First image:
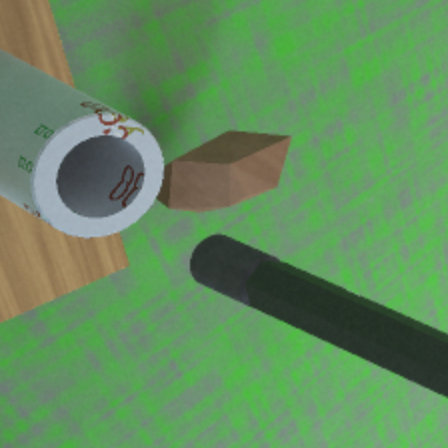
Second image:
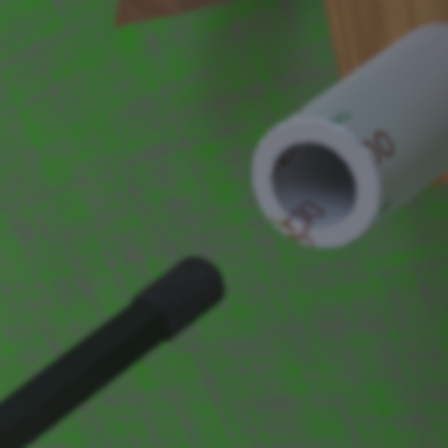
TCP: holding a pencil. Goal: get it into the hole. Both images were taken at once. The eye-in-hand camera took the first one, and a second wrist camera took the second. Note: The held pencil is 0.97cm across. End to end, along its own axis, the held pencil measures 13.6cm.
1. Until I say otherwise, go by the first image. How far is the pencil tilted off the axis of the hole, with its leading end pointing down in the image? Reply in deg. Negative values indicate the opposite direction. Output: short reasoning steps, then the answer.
Leading end at (210, 258)
50 mm back along its center line: (434, 359)
If it were straight, that would be at (422, 379)
The difference has a component of 23.7 px up in the image
At about 6.2 px/mm, that's 23.7 / 6.2 = 3.8 mm
Its tail end leans asin(3.8 / 50) = 4° that way, so its leading end points down in the image
=> 4
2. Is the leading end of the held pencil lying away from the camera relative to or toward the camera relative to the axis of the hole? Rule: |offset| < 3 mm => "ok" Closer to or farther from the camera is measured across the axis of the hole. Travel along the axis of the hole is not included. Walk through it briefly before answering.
The first image: leading end at (210, 258), hole at (102, 177)
The second image: leading end at (205, 277), hole at (312, 185)
Let g be the gap along the axis, d the offset away from the first image's camera, and s the offset downward in the first image
s ≈ 3.1 mm
In the first image it looks 20.0 mm out along the axis: 0.63 g + 0.78 d - 0.01 s = 20.0
In the second image it looks 1.7 mm across the axis (down is positive): -0.99 d - 0.15 s = 1.7
Solving: g = 34.5 mm, d = -2.2 mm
=> ok
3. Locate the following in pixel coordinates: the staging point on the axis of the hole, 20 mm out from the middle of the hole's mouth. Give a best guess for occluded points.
(173, 217)
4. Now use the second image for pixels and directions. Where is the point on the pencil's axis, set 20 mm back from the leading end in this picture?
(121, 341)
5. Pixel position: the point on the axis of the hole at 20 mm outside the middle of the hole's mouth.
(241, 238)
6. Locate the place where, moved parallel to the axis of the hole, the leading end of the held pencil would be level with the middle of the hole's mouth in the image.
(331, 183)
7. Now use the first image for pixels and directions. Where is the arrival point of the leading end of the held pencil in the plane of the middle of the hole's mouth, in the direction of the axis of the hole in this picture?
(82, 185)
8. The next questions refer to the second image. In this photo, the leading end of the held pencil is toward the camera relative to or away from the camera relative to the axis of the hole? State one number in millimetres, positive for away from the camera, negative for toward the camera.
-3.4
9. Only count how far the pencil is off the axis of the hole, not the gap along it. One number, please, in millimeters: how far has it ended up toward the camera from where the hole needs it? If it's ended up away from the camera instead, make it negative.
+3.4 mm
